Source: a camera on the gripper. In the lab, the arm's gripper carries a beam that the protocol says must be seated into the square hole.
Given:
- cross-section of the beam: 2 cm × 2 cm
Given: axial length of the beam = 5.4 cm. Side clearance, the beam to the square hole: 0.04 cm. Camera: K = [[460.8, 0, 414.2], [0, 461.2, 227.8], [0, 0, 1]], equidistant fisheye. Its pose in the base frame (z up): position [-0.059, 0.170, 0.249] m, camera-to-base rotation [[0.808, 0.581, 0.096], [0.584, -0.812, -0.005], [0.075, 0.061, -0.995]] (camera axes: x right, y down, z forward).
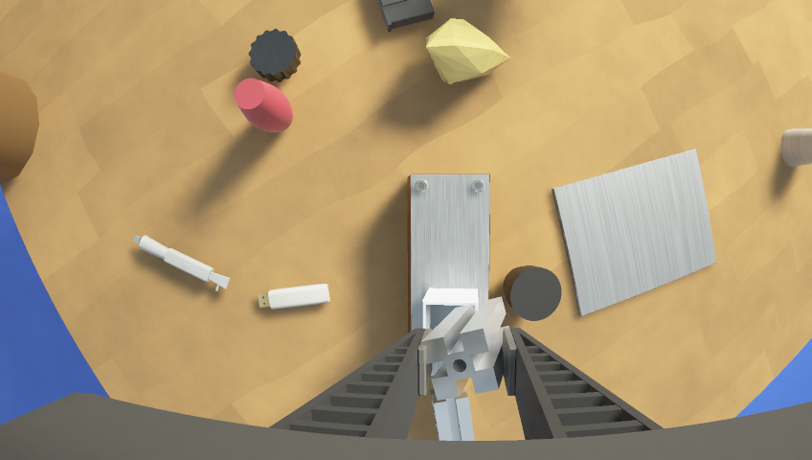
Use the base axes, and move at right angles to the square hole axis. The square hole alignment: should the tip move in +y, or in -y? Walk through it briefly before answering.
Move right ≈ -14.5 mm, along [0.82, 0.53, 0.20]
Move away from the camera ≈ 3.7 mm, along [0.55, -0.84, -0.01]
y: -14.5 × 0.53 + 3.7 × -0.84 = -10.8 mm
Final answer: -y
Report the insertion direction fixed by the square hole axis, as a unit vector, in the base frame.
[0.17, 0.12, -0.98]
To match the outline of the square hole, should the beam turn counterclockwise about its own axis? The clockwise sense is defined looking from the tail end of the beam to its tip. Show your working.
Across its tip, its midline runs from (461,330) to (507,319)
Matched to the square hole, that would run from (460,323) to (508,326)
So it's rolled about 16° counterclockwise
Final answer: No
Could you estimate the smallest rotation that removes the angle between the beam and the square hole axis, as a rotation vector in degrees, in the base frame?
[-4, 8, 0]
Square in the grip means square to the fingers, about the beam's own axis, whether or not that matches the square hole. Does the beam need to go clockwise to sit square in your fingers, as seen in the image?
Yes
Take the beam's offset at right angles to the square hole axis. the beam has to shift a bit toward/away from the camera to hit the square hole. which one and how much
away, 3.7 mm
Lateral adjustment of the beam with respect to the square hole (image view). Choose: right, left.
Left
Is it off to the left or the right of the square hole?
right
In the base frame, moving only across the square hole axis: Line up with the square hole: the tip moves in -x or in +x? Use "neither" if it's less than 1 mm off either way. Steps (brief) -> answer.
Move right ≈ -14.5 mm, along [0.82, 0.53, 0.20]
Move away from the camera ≈ 3.7 mm, along [0.55, -0.84, -0.01]
x: -14.5 × 0.82 + 3.7 × 0.55 = -9.9 mm
Final answer: -x
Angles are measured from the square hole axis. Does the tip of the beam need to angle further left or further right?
Further left
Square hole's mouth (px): (449,328)
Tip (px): (484,324)
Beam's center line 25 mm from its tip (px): (474,340)
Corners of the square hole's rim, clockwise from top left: (425,304), (474,305), (473,351), (425,350)
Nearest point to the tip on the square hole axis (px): (449,331)
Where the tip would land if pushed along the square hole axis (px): (484,322)
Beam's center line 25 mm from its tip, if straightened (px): (485,343)
